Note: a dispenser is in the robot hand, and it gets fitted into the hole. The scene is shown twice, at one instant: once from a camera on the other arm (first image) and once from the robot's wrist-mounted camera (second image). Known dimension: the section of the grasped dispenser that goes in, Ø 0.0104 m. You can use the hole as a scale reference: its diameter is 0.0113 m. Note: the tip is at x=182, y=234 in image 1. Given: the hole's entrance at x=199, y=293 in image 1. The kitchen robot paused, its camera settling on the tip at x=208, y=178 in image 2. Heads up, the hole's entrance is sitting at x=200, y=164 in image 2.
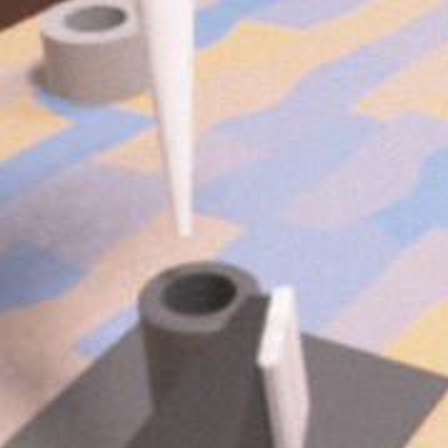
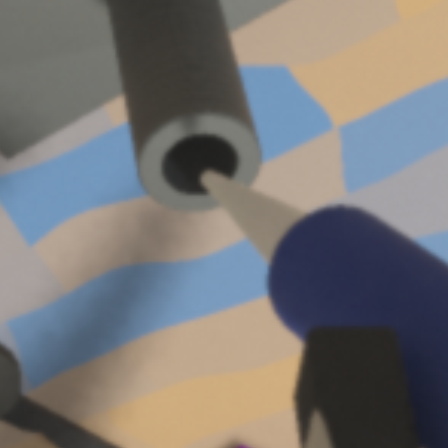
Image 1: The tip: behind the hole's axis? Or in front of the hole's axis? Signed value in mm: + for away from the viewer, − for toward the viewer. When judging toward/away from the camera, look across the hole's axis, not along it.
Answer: 4
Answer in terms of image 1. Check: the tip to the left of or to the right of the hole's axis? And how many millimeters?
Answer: left, 1 mm
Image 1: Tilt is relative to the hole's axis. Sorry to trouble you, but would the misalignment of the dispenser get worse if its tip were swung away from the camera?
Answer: No
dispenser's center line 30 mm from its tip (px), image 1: x=165, y=26
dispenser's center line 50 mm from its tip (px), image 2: x=350, y=287
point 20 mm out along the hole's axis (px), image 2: x=220, y=255
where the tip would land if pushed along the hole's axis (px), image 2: x=200, y=143
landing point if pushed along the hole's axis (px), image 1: x=187, y=281
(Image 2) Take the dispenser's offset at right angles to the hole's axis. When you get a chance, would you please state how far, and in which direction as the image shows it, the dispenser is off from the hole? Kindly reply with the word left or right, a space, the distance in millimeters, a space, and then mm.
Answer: right 1 mm
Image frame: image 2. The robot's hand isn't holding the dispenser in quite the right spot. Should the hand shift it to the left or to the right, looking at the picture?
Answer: It should shift it to the left.
